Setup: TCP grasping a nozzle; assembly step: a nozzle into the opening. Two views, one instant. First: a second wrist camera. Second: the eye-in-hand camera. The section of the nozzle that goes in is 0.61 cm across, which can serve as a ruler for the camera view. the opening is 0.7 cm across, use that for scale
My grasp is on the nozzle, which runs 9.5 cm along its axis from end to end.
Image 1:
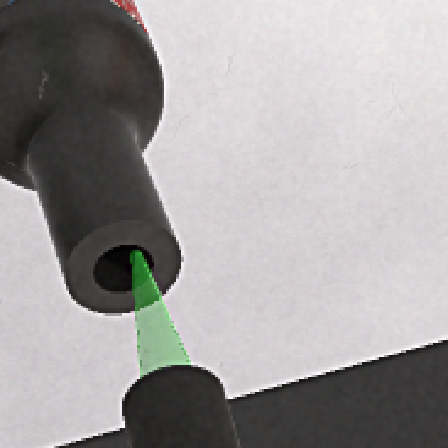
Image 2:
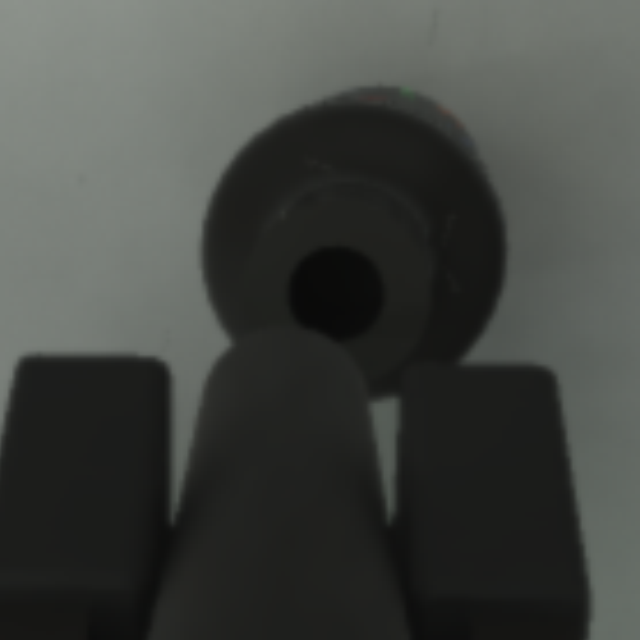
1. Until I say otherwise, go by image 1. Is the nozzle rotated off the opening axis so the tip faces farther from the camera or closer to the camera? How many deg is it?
Farther, 1°
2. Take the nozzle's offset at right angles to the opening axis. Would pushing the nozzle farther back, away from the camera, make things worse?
No
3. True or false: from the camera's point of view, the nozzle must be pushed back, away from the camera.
True
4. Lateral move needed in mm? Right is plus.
-2 mm
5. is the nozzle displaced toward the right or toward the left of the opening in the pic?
toward the right
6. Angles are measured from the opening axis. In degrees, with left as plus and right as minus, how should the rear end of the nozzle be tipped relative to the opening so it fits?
-4°
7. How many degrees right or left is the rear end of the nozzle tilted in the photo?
4° left.
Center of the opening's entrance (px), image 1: (123, 269)
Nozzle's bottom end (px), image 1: (136, 254)
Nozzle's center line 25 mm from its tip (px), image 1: (178, 423)
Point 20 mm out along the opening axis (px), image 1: (168, 393)
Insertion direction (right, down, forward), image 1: [-0.28, -0.76, 0.59]
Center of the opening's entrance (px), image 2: (335, 293)
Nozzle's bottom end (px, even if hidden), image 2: (286, 346)
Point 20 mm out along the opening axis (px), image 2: (321, 327)
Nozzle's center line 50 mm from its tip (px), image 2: (282, 522)
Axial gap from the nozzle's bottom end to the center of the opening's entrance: 3 mm
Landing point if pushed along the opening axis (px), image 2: (289, 340)
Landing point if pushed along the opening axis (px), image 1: (129, 235)
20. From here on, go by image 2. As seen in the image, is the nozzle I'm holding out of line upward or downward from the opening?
downward
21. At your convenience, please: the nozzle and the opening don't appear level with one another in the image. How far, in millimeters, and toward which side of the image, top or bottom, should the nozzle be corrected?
Toward the top, 3 mm
